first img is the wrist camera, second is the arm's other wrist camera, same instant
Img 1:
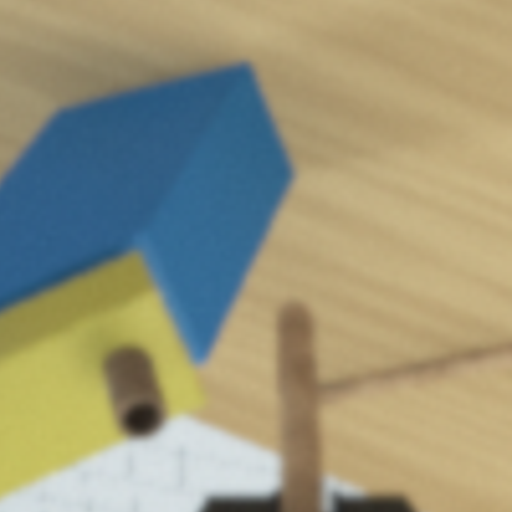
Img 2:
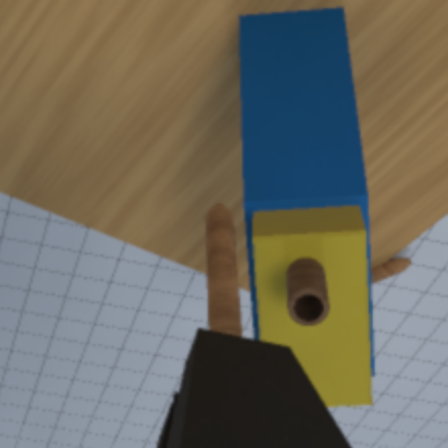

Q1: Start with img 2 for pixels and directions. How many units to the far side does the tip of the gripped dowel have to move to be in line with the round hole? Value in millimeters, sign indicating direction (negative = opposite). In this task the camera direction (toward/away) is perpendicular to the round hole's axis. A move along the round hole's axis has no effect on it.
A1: 29.2
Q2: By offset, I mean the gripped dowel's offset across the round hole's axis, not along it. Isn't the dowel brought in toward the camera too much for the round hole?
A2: Yes
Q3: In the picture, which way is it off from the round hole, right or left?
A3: left
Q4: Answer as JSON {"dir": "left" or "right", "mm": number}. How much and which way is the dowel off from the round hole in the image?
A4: {"dir": "left", "mm": 18.7}
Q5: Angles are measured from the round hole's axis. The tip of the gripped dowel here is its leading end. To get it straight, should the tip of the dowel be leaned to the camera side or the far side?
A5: Lean it 14° to the far side.
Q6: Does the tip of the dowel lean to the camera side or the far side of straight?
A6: It leans to the camera side, by 14°.
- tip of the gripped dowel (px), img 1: [294, 305]
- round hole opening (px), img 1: [142, 418]
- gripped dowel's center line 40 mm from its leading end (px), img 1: [301, 477]
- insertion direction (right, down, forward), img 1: [-0.21, -0.42, 0.88]
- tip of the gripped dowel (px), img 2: [219, 208]
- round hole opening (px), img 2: [308, 308]
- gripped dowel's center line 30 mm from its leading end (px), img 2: [223, 303]
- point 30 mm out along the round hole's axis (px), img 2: [314, 373]
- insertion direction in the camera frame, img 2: [0.07, -0.33, 0.94]
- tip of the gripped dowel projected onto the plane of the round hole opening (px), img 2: [222, 182]
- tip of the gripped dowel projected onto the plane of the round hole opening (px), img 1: [270, 262]
